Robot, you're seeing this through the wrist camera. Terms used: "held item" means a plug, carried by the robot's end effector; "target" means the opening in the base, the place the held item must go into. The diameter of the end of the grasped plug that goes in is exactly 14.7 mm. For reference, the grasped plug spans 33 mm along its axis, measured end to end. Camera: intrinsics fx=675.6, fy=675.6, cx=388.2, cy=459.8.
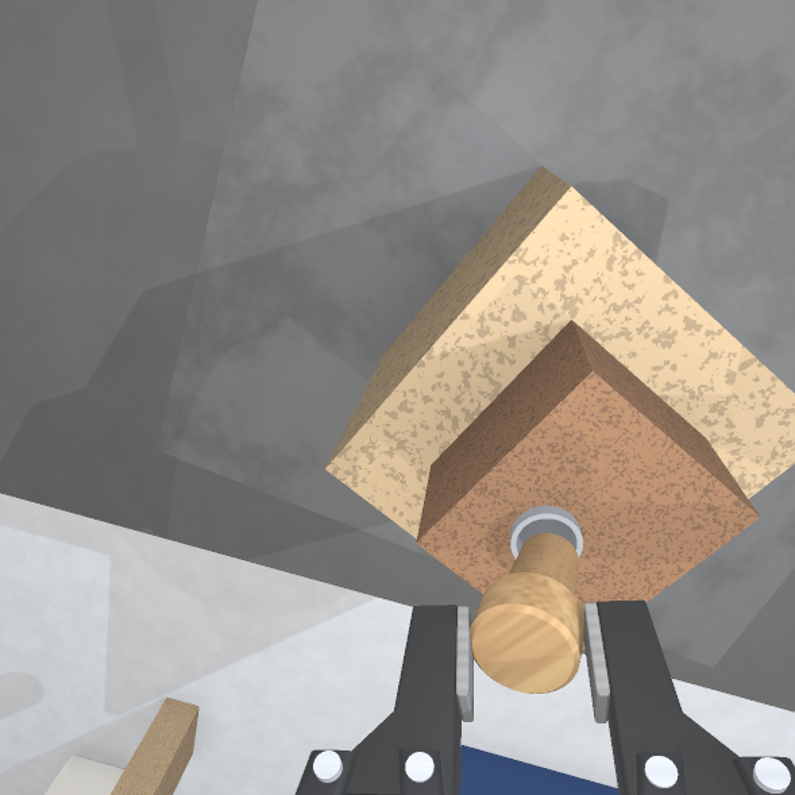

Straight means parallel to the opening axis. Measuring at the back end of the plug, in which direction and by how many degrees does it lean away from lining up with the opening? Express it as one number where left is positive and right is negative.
+13°
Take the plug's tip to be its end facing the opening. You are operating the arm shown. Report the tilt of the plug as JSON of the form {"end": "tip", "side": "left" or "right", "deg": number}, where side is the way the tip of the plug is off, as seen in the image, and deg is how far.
{"end": "tip", "side": "right", "deg": 13}
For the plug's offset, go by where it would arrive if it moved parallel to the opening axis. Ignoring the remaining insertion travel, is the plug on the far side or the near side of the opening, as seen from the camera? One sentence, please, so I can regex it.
It is on the near side.
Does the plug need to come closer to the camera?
No.
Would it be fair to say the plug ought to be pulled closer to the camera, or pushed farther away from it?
pushed
